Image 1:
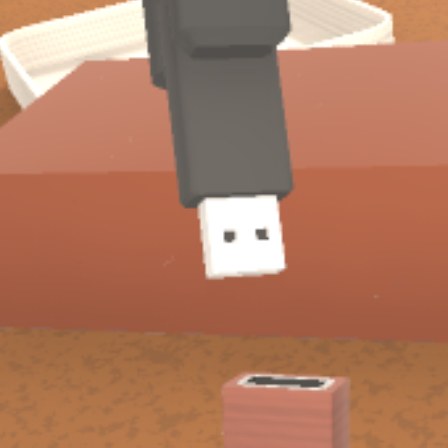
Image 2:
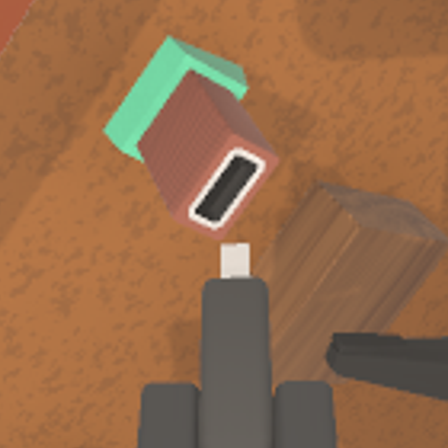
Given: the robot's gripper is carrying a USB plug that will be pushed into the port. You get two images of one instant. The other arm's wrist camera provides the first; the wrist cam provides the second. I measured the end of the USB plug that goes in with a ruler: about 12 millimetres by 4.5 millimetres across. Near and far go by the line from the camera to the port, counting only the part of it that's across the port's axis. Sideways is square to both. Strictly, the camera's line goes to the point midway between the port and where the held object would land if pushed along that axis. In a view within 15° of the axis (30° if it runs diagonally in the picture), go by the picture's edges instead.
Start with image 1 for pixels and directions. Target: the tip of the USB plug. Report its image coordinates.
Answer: (246, 273)
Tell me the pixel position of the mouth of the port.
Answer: (285, 382)
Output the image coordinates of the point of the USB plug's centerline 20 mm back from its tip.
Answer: (231, 150)
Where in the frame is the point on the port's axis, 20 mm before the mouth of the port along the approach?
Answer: (283, 257)
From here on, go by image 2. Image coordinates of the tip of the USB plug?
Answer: (236, 274)
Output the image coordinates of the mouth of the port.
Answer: (226, 189)
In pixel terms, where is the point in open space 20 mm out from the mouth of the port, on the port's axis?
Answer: (265, 253)
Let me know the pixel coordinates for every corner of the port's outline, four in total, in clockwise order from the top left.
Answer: (236, 153), (259, 165), (217, 224), (192, 212)
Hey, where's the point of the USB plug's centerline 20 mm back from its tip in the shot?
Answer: (236, 356)
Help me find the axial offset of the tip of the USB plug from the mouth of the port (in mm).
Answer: 17
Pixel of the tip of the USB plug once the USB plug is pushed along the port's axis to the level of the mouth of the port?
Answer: (205, 217)
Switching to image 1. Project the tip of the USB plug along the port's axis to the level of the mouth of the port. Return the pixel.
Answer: (249, 379)
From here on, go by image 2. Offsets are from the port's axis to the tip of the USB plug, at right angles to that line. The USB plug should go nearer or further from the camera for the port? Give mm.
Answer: Nearer, 3 mm.
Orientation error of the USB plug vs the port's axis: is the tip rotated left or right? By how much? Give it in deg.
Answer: 16° right
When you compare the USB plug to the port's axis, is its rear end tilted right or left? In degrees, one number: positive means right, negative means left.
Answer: -16
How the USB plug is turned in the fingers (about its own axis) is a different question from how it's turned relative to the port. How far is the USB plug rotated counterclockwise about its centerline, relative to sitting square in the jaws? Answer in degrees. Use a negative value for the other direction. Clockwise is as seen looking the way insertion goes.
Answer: 1
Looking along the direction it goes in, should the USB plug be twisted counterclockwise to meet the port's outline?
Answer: No.
